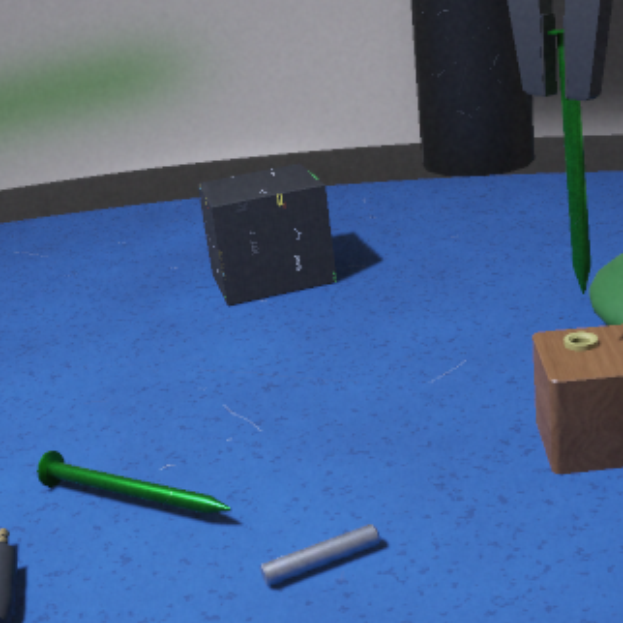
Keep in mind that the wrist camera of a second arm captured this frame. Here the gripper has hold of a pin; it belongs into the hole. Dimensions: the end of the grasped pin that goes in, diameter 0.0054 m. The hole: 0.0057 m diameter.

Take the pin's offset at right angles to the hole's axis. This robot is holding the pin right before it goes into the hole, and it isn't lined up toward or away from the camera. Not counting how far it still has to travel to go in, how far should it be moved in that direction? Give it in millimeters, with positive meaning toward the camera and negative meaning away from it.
-3.1 mm
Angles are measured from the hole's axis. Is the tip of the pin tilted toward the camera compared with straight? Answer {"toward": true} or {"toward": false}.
{"toward": true}
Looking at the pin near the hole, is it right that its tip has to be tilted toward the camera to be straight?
No
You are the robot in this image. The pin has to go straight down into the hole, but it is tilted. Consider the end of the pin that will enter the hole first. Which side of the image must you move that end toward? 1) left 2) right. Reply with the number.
1
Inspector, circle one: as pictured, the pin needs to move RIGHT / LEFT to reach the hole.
Left
